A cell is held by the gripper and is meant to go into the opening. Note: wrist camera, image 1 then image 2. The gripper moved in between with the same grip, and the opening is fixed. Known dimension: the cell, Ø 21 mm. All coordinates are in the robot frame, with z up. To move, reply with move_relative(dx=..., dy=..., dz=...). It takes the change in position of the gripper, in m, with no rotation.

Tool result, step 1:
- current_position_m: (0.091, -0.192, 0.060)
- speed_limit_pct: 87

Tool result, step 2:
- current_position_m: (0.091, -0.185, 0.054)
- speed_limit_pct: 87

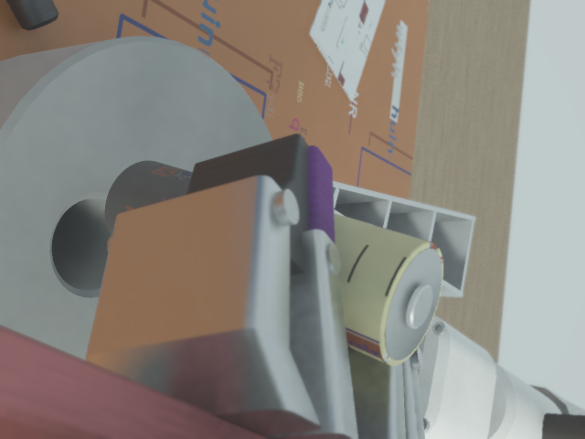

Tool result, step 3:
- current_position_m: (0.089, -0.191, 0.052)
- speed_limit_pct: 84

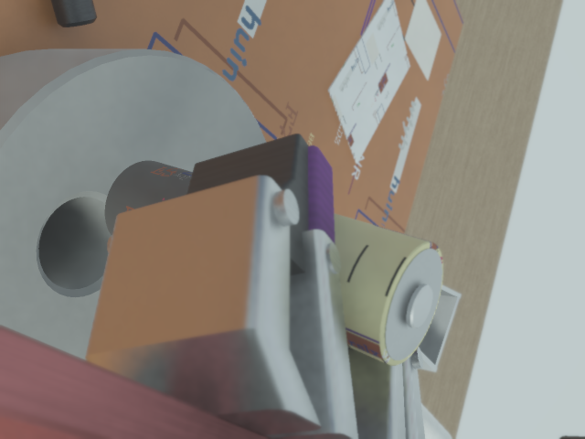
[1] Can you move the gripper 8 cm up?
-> move_relative(dx=0.000, dy=0.000, dz=0.080)
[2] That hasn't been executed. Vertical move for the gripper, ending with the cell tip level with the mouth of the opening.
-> move_relative(dx=0.000, dy=0.000, dz=-0.011)
